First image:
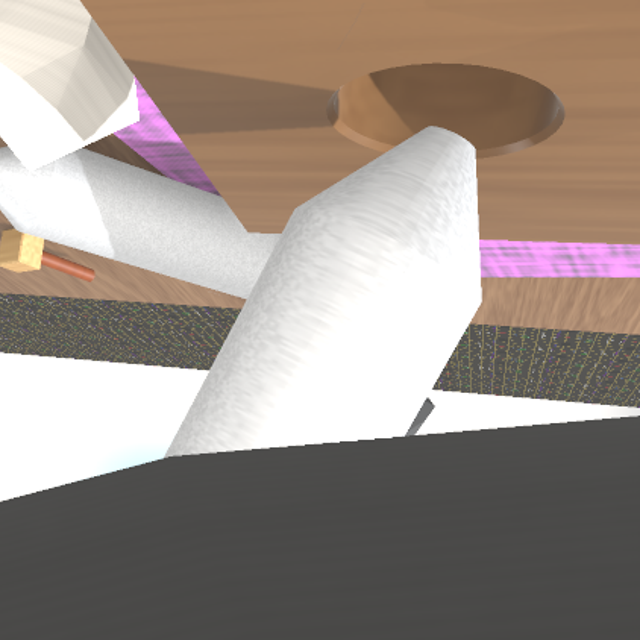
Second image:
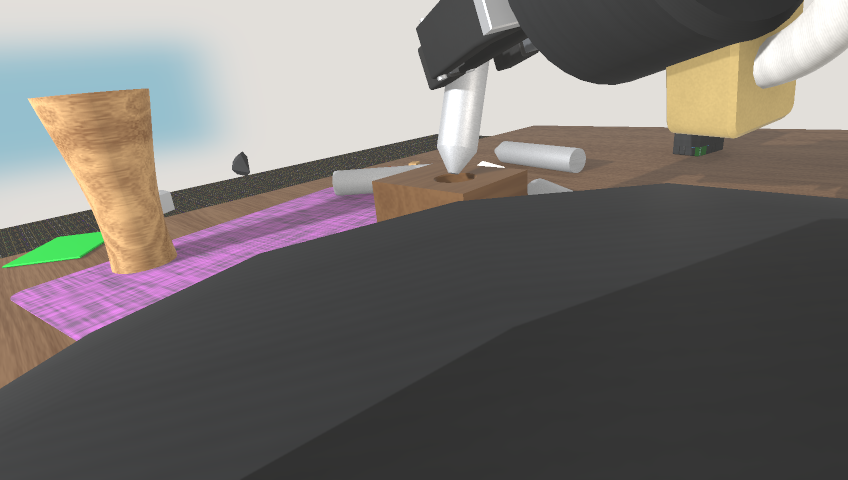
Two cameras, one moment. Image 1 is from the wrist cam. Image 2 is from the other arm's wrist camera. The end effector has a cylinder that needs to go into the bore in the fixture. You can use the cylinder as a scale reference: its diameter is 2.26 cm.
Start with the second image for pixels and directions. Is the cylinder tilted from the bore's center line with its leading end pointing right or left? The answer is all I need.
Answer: left
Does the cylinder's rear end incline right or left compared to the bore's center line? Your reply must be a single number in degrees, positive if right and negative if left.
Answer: 11.7
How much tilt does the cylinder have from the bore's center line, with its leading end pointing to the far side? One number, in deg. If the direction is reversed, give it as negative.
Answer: -18.7
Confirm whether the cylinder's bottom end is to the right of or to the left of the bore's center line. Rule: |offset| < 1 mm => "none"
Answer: none
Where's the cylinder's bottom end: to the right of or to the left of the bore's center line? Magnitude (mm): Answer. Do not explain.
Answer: 1 mm left
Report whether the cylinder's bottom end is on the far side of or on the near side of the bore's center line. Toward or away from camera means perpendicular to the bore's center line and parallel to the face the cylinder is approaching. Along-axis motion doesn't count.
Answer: near side
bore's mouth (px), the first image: [441, 116]
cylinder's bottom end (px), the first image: [450, 139]
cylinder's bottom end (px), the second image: [453, 173]
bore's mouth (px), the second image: [455, 177]
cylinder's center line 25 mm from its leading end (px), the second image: [459, 129]
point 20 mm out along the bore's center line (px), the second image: [452, 141]
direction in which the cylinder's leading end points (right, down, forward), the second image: [-0.13, 0.99, 0.04]
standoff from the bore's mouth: 3 mm
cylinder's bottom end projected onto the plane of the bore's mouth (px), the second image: [453, 178]
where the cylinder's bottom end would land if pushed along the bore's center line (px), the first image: [454, 115]
